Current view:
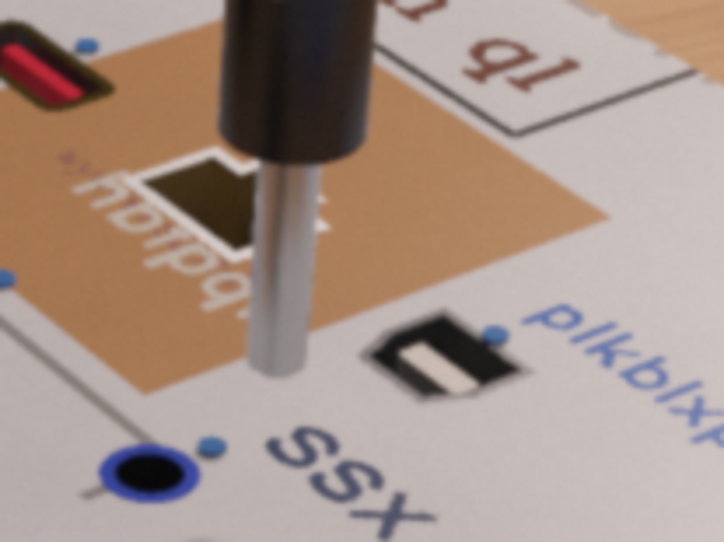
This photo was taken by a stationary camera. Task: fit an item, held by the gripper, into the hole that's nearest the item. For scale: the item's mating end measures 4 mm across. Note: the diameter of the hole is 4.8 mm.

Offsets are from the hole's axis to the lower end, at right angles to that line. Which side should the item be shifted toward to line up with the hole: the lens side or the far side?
the lens side
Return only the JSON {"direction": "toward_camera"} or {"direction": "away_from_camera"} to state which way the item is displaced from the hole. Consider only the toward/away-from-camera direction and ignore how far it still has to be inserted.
{"direction": "away_from_camera"}
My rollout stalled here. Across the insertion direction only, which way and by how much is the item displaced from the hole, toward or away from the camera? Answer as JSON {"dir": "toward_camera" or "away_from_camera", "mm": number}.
{"dir": "away_from_camera", "mm": 0.7}
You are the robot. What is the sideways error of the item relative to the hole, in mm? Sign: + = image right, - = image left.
+8.0 mm
